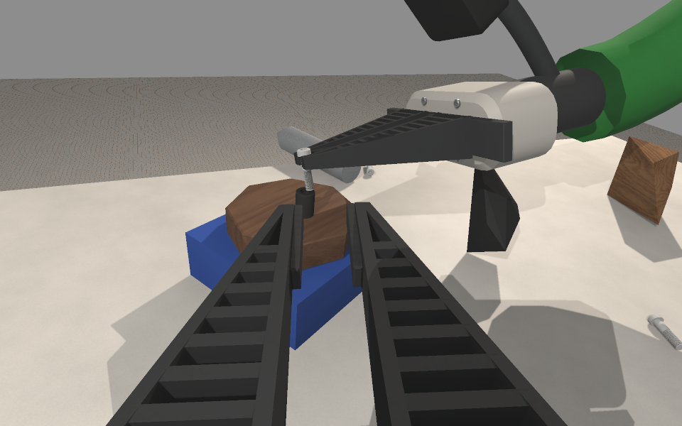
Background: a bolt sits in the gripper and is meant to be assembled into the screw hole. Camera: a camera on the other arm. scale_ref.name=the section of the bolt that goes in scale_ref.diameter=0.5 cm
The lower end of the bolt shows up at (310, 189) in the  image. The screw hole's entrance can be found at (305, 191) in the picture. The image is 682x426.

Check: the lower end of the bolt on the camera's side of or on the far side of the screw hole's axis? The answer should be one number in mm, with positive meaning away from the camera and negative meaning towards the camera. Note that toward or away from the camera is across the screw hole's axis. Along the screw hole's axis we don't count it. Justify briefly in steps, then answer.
Tip at (310, 189), screw hole at (305, 191)
Gap along the axis ≈ 0.8 mm
Pushed straight in, it lands at (310, 190)
Its miss has a component of 0.7 px away from the camera
Scale that way ≈ 0.81 px/mm
Offset = 0.7 / 0.81 = 0.9 mm
So: 0.9

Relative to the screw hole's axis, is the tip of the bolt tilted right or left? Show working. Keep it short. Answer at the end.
Tip at (310, 189)
20 mm back along its center line: (304, 155)
If it were straight, that would be at (311, 157)
The difference has a component of 7.6 px left
At about 1.8 px/mm, that's 7.6 / 1.8 = 4.2 mm
Its rear end leans asin(4.2 / 20) = 12° that way, so its tip points right
So: Right

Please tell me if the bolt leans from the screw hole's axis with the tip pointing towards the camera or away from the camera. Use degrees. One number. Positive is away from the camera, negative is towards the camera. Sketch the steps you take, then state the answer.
If it were straight, the bolt would be seen about 62° from end-on
It's seen about 73° from end-on
Its rear end leans 73 - 62 = 11° away from the camera, so its tip points towards the camera
So: -11
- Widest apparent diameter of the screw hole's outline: 11 px
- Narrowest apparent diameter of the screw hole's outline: 5 px
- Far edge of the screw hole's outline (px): (305, 188)
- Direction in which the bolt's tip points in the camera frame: [0.14, 0.93, 0.35]
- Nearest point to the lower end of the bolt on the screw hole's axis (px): (305, 190)
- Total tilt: 16 deg
